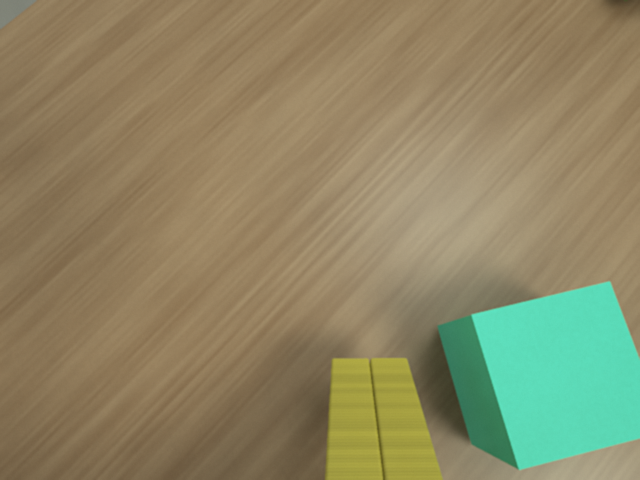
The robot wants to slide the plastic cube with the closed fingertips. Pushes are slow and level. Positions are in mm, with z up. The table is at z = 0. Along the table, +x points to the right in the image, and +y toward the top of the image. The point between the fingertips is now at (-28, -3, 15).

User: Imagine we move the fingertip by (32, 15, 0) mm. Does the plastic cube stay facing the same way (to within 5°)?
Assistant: No

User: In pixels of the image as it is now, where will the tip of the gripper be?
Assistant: (523, 298)

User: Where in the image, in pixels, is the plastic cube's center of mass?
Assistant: (534, 370)
